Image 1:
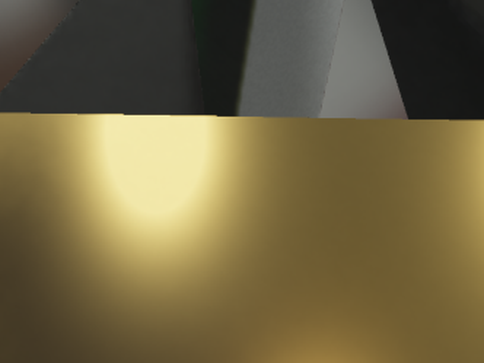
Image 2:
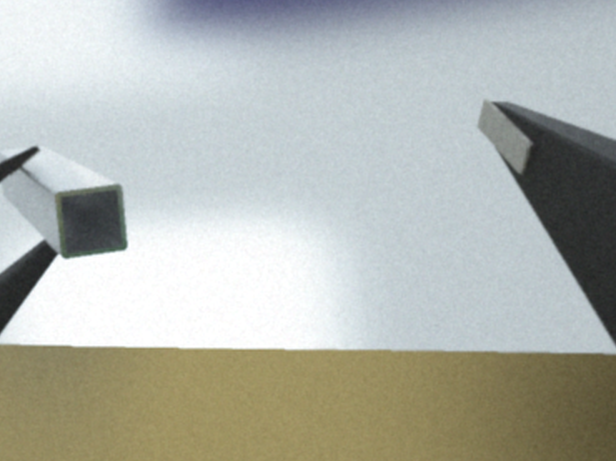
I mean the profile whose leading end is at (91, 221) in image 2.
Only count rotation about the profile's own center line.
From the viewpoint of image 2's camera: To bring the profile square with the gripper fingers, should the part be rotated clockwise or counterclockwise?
Counterclockwise
